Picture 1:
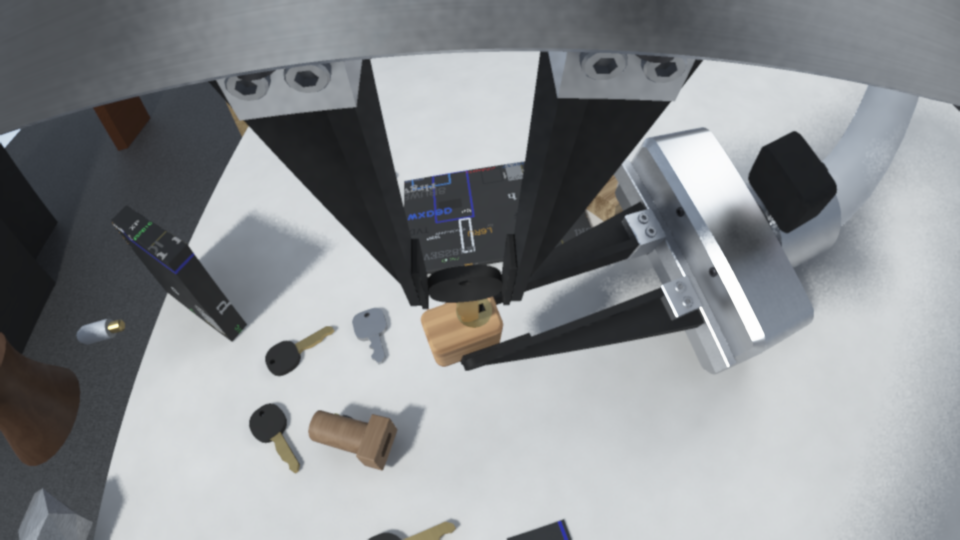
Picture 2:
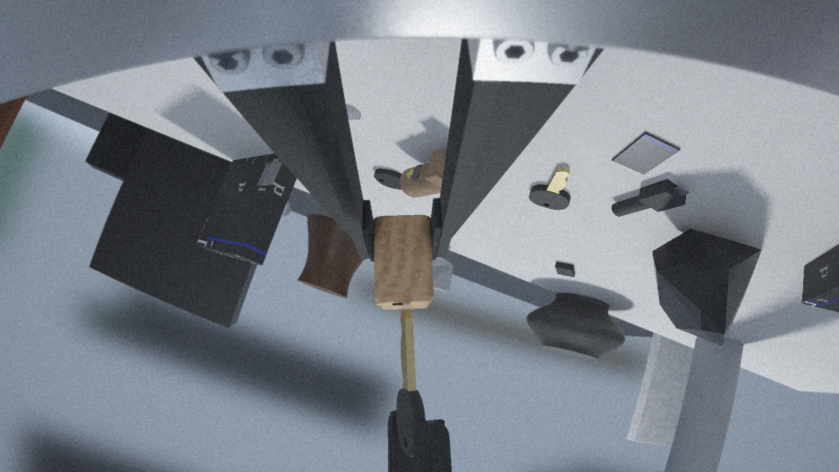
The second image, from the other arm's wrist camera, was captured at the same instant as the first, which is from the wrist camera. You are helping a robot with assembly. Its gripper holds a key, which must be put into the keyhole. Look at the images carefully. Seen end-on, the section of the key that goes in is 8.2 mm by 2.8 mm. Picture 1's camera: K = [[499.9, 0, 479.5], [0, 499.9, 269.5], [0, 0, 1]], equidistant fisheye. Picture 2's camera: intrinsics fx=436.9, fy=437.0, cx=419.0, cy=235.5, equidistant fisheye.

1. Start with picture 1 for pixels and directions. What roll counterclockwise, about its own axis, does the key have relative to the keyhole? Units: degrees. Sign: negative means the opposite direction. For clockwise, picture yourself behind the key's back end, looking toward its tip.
-15
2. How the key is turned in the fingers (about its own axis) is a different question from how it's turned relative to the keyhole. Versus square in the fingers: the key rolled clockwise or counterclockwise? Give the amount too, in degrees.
counterclockwise, 3°
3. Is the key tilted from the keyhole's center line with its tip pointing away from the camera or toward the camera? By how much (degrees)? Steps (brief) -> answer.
Tip at (467, 318)
50 mm back along its center line: (464, 271)
If it were straight, that would be at (464, 270)
The difference has a component of 1.1 px toward the camera
At about 3.15 px/mm, that's 1.1 / 3.15 = 0.3 mm
Its back end leans asin(0.3 / 50) = 0° that way
=> 0°
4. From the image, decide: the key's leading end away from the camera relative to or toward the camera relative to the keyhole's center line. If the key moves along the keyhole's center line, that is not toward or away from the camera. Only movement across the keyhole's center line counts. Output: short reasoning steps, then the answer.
Picture 1: tip at (467, 318), keyhole at (474, 310)
Picture 2: tip at (405, 310), keyhole at (397, 304)
Let g be the gap along the axis, d the offset away from picture 1's camera, and s the offset to the right in picture 1
s ≈ -2.7 mm
In picture 1 it looks -3.1 mm out along the axis: 0.3 g + 0.95 d + 0.02 s = -3.1
In picture 2 it looks 2.2 mm out along the axis: 1.0 g - 0.03 d - 0.09 s = 2.2
Solving: g = 1.8 mm, d = -3.8 mm
=> toward
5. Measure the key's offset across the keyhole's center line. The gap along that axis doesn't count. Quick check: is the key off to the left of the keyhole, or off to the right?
It's off to the left.
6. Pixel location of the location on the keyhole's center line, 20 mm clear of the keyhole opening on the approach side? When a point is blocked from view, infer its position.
(473, 293)
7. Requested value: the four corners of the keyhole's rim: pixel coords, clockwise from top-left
(462, 310), (482, 302), (486, 310), (465, 318)
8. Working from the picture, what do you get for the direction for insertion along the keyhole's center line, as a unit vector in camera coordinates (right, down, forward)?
[-0.01, 0.37, 0.93]
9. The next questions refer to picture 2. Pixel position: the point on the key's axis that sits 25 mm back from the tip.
(408, 383)
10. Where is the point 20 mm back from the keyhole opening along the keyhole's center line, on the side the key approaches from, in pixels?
(399, 364)
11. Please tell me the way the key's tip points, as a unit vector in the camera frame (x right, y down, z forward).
[-0.04, -0.97, 0.24]
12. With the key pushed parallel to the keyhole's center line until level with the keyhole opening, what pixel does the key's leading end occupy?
(405, 305)
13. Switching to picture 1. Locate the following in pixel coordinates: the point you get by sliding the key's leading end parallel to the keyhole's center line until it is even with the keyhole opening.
(467, 319)
